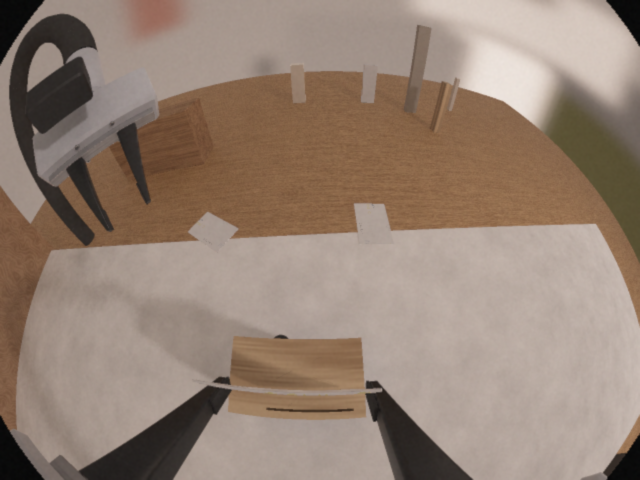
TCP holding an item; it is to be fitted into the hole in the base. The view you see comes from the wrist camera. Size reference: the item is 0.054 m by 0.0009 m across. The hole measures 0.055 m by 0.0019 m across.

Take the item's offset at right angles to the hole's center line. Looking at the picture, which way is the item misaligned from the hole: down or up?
Up

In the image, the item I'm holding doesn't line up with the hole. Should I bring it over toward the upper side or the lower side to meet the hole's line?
lower
